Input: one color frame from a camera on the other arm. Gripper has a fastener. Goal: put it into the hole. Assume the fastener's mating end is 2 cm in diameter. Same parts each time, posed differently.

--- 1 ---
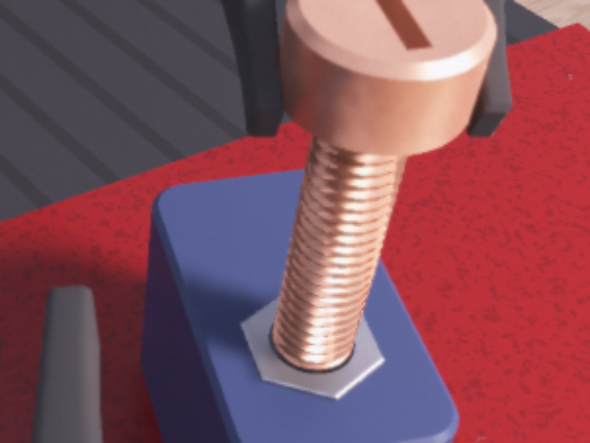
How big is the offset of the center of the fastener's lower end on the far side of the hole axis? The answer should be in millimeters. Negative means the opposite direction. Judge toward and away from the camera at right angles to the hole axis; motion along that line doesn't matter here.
0

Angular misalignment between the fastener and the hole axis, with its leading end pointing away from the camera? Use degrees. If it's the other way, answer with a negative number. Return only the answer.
0
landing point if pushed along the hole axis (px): (311, 340)
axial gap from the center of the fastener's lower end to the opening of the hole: 0 mm

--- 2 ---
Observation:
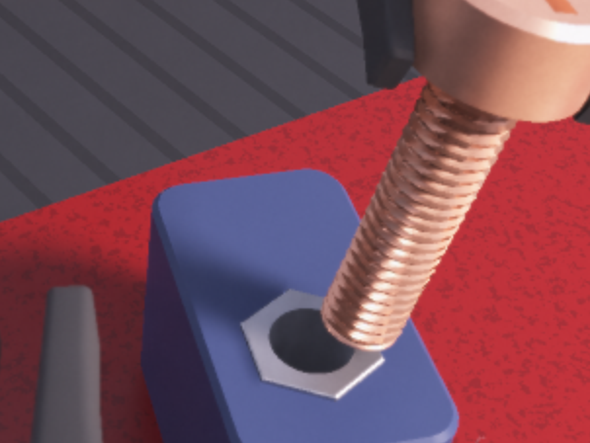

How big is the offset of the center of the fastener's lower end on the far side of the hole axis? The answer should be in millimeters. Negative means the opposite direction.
+5

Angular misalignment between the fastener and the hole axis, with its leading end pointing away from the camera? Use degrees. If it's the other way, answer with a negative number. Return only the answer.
-6
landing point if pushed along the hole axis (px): (354, 337)
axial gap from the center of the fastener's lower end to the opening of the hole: 5 mm

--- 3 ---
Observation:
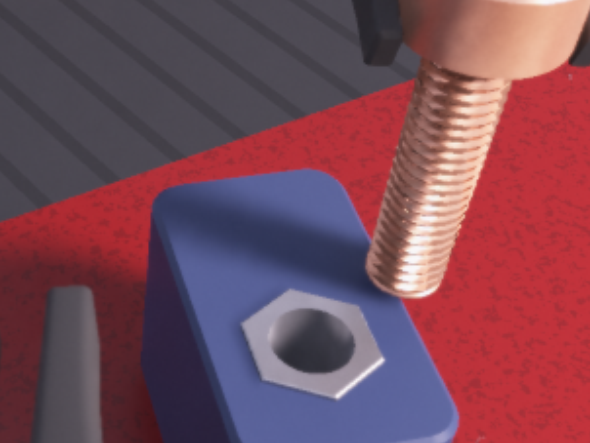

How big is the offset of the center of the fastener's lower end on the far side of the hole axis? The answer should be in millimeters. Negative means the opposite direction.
+29

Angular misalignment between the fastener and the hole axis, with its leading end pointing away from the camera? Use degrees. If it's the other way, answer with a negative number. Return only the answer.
0
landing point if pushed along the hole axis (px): (401, 276)
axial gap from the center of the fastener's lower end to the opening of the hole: 1 mm
